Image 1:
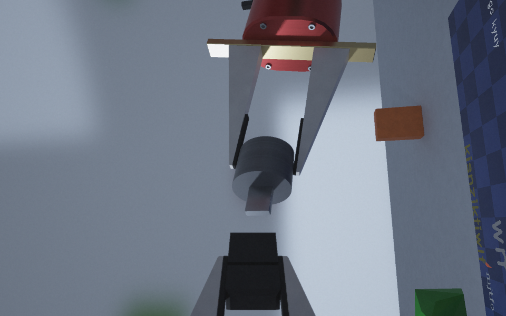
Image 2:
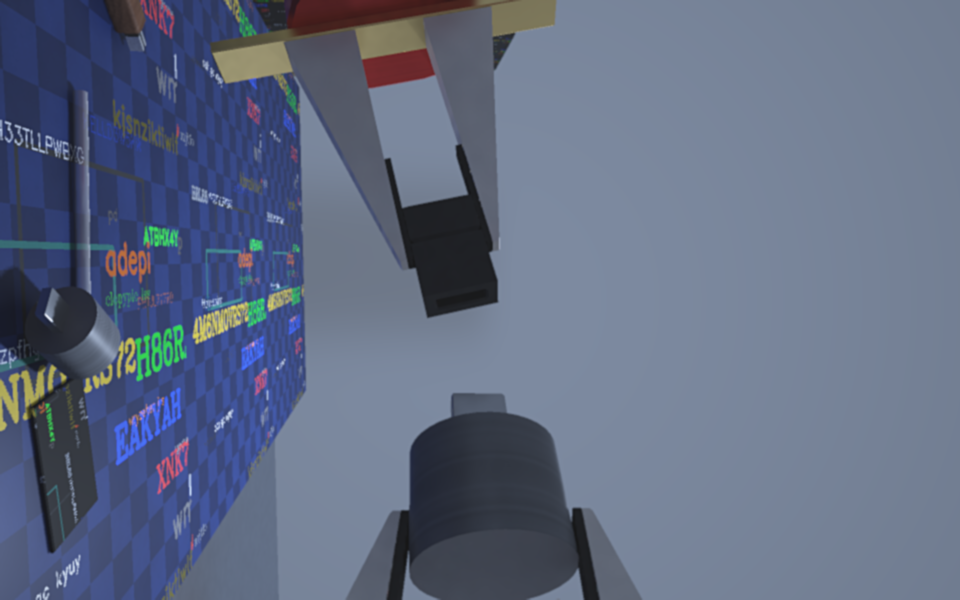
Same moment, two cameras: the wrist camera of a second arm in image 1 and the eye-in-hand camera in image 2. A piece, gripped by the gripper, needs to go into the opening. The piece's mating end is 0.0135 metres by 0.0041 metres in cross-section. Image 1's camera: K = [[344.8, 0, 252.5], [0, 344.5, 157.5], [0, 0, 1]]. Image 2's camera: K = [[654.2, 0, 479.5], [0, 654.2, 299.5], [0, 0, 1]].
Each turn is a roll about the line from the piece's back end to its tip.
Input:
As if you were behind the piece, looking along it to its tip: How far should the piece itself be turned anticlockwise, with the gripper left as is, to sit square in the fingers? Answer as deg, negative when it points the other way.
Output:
8
